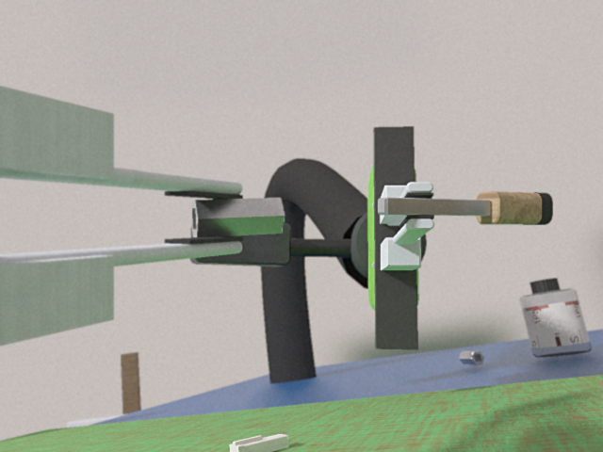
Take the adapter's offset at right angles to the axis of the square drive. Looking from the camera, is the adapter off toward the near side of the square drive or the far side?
Far side

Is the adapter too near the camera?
No

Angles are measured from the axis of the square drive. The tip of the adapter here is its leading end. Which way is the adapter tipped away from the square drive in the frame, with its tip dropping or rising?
rising

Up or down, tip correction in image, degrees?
Down 2°

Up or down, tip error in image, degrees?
Up 2°

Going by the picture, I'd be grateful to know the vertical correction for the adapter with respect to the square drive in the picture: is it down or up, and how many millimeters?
Up, 4 mm
